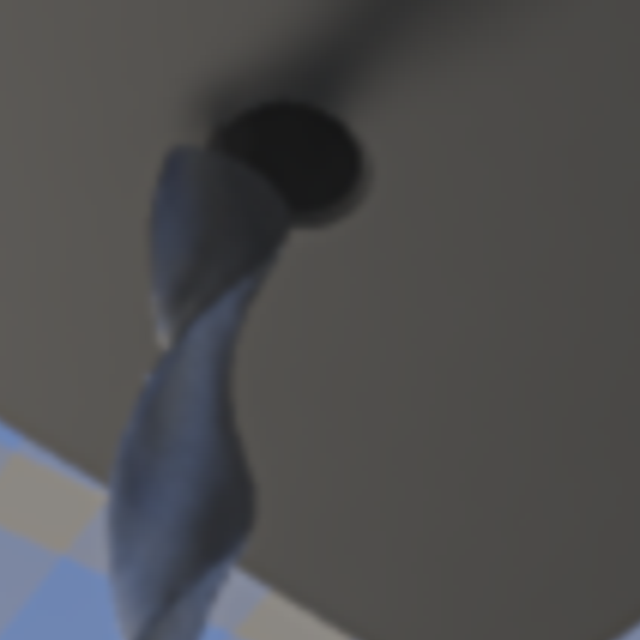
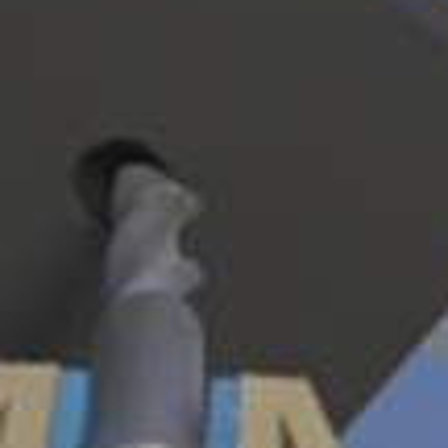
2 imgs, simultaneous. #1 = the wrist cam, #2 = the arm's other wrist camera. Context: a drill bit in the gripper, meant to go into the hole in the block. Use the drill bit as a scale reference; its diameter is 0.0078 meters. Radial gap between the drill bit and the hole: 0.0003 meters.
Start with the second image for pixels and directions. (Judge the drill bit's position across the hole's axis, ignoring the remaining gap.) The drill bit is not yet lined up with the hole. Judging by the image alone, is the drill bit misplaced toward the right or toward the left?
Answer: Toward the right
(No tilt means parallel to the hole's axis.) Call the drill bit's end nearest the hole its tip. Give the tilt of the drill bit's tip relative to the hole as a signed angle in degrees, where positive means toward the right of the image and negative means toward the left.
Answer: +2°
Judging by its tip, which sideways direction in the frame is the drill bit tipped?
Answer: Right
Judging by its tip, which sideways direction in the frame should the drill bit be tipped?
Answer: Left
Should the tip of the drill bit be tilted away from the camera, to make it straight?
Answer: No
